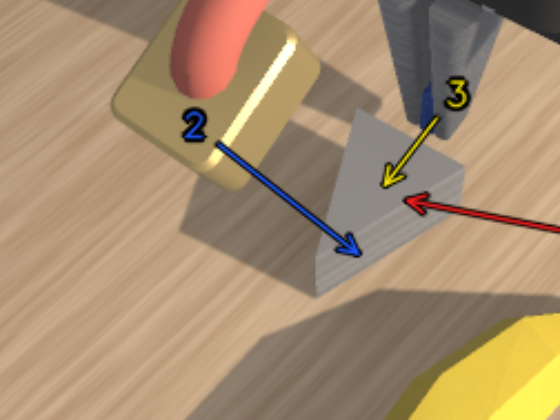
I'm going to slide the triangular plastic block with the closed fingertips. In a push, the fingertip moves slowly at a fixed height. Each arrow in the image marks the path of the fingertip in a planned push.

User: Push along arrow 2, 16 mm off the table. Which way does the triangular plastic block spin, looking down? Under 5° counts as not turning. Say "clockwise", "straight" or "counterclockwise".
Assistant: counterclockwise
